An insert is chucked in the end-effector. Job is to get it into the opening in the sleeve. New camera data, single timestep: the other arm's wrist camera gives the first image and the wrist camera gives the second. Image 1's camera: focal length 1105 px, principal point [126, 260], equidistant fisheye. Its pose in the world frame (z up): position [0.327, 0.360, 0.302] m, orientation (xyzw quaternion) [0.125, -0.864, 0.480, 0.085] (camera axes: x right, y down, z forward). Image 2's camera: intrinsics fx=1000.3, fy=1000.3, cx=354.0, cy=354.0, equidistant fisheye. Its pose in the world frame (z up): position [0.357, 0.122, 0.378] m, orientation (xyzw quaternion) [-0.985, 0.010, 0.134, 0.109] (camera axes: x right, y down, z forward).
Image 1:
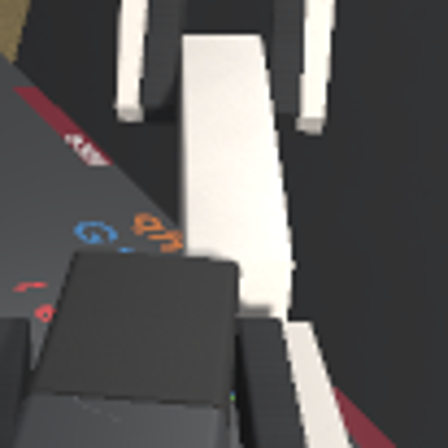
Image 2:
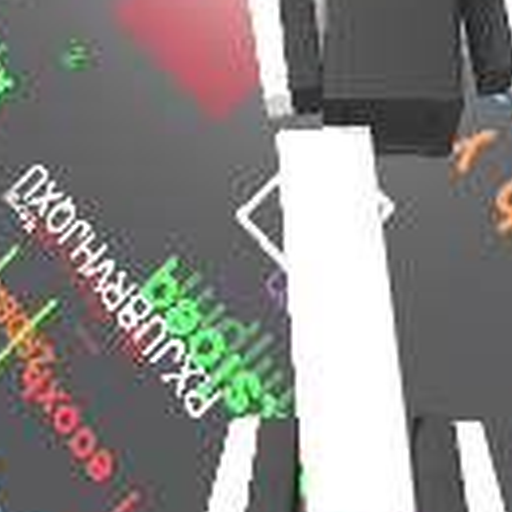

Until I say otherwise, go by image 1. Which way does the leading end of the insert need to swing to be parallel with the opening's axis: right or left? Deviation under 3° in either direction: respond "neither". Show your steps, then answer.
Leading end at [236, 299]
50 mm back along its center line: [224, 133]
If it were straight, that would be at [247, 171]
The difference has a component of 28.1 px left
At about 4.85 px/mm, that's 28.1 / 4.85 = 5.8 mm
Its tail end leans asin(5.8 / 50) = 7° that way, so its leading end points right
Final answer: left

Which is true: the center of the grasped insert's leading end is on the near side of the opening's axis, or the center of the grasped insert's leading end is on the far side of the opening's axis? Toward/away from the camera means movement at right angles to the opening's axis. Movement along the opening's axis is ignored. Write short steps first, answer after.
Image 1: leading end at [236, 299], opening at [154, 324]
Image 2: leading end at [325, 154], opening at [390, 129]
Let g be the gap along the axis, d the offset away from image 1's camera, and s the offset to the right in image 1
s ≈ 12.9 mm
In image 1 it looks 6.8 mm out along the axis: 0.57 g - 0.82 d + 0.05 s = 6.8
In image 2 it looks 5.0 mm out along the axis: 0.9 g + 0.43 d + 0.02 s = 5.0
Solving: g = 6.6 mm, d = -2.9 mm
Final answer: near side

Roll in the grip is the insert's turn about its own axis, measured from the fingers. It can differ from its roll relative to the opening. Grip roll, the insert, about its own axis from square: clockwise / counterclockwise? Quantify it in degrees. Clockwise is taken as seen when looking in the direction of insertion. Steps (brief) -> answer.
Across its leading end, its midline runs from [183, 299] to [288, 300]
Square in the fingers, that would run from [183, 299] to [289, 299]
So it's rolled about 1° counterclockwise
Final answer: counterclockwise, 1°

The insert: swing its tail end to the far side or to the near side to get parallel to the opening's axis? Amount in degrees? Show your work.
Leading end at [236, 299]
50 mm back along its center line: [224, 133]
If it were straight, that would be at [247, 171]
The difference has a component of 36.5 px to the near side
At about 4.4 px/mm, that's 36.5 / 4.4 = 8.3 mm
Its tail end leans asin(8.3 / 50) = 10° that way, so its leading end points to the far side
Final answer: far side, 10°

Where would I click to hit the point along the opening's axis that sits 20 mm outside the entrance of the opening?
[167, 263]

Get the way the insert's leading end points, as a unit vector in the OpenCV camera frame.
[-0.03, 0.65, -0.76]

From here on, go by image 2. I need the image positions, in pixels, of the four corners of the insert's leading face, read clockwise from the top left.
[277, 132], [370, 125], [369, 175], [283, 182]

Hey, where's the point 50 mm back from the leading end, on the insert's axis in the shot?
[348, 391]

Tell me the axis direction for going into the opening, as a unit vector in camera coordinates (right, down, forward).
[0.01, -0.98, 0.21]

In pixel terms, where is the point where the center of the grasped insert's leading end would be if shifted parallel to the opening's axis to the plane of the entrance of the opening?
[325, 124]

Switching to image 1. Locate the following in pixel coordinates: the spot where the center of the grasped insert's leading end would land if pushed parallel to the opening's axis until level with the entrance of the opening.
[234, 321]

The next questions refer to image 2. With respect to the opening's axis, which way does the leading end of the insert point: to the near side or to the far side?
far side

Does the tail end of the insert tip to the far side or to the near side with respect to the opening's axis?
near side
